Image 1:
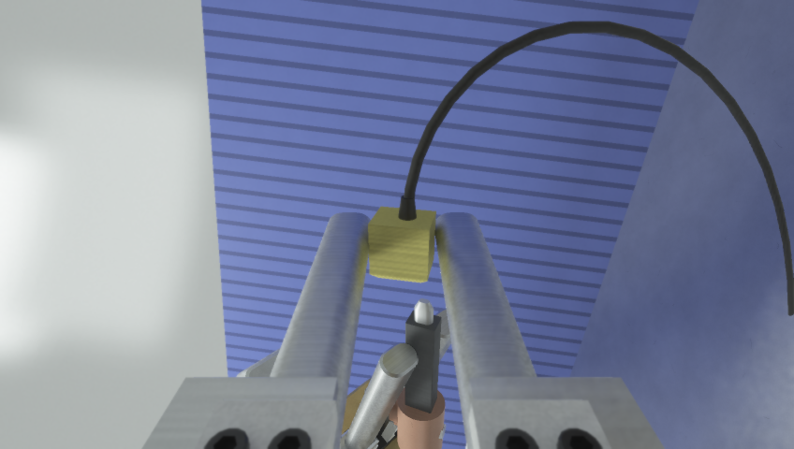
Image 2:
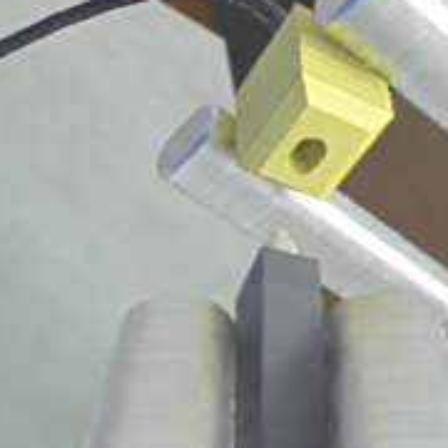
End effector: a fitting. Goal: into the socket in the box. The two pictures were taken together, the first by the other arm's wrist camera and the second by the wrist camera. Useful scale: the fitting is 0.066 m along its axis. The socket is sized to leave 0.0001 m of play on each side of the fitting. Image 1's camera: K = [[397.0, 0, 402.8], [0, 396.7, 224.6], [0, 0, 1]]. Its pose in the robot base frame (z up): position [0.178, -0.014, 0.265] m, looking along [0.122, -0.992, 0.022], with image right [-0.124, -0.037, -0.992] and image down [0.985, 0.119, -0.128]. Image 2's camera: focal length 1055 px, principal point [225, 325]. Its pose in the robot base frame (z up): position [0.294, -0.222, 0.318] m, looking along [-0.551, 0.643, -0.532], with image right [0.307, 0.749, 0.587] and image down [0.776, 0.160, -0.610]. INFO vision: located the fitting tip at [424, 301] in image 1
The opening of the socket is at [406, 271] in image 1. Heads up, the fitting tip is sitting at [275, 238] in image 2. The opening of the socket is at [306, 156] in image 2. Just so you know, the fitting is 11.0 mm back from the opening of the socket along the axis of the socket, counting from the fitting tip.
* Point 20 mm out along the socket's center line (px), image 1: [405, 325]
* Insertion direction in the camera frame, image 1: [0.01, -0.91, -0.41]
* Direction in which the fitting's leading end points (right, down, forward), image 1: [0.00, -0.90, -0.44]
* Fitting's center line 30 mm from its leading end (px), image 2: [279, 432]
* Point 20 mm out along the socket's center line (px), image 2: [316, 267]
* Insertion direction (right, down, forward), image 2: [-0.01, -0.75, 0.66]
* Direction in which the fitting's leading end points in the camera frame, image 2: [0.02, -0.74, 0.67]
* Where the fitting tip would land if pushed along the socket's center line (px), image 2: [272, 179]
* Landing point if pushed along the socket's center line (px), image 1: [425, 270]
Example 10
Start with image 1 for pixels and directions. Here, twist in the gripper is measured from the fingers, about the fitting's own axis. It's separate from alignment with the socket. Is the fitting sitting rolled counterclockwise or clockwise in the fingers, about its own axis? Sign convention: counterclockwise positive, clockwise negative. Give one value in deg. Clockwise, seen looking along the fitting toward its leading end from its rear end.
-20.9
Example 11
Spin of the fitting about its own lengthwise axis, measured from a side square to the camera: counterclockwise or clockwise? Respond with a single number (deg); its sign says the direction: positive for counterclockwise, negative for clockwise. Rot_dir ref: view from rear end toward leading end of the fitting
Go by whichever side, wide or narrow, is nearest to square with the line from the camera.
18.5
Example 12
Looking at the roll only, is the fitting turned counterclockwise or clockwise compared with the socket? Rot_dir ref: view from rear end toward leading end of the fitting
Counterclockwise
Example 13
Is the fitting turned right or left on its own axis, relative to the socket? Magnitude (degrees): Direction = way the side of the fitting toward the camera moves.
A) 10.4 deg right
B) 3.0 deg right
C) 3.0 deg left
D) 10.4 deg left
D
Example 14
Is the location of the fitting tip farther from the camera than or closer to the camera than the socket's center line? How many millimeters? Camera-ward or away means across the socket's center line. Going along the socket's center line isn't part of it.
Farther, 0.9 mm
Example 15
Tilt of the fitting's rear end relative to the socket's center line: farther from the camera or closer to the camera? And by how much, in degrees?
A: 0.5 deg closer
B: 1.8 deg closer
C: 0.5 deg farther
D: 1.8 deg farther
D
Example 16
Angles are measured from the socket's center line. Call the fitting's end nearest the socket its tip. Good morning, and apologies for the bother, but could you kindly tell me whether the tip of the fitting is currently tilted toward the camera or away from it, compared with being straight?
Toward
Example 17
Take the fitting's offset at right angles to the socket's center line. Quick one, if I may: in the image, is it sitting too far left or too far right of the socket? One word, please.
right
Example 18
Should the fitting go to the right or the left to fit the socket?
It should go to the left.
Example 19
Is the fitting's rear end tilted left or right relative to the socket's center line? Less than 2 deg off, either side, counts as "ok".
ok
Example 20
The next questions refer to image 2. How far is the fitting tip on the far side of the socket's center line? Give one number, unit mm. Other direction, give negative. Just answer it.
3.4
